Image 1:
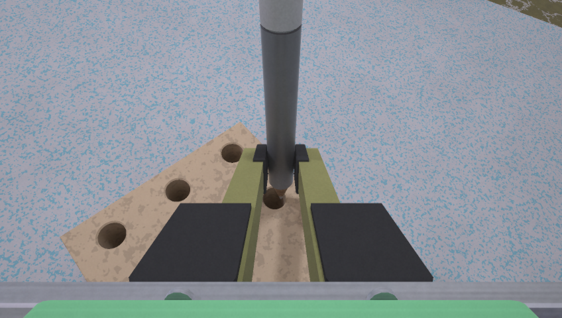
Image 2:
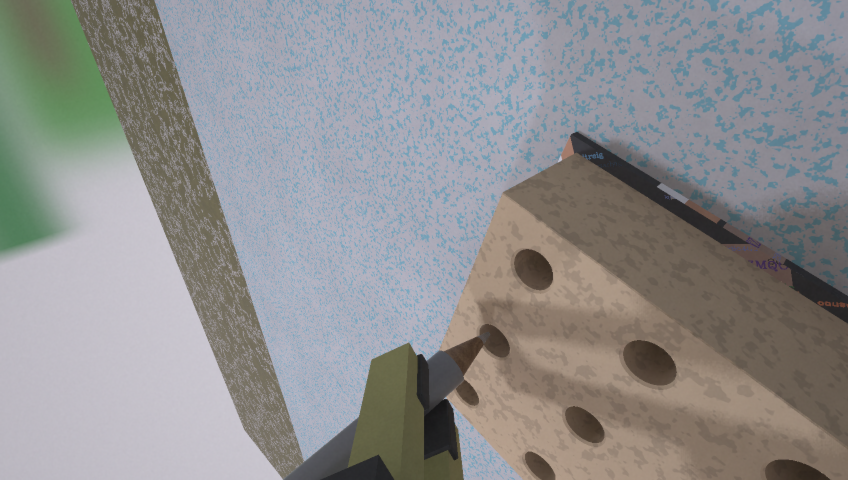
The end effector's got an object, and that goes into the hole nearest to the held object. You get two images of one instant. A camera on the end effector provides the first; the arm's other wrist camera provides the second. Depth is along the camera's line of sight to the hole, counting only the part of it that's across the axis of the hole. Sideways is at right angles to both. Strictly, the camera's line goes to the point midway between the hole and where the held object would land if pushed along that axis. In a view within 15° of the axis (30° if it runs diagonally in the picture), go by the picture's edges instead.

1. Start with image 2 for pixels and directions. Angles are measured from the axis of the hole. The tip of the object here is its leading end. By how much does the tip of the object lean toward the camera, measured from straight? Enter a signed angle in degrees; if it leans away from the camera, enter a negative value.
12°
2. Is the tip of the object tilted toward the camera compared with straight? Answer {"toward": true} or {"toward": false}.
{"toward": true}
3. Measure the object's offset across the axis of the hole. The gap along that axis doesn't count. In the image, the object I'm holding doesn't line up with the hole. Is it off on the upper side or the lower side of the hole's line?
upper
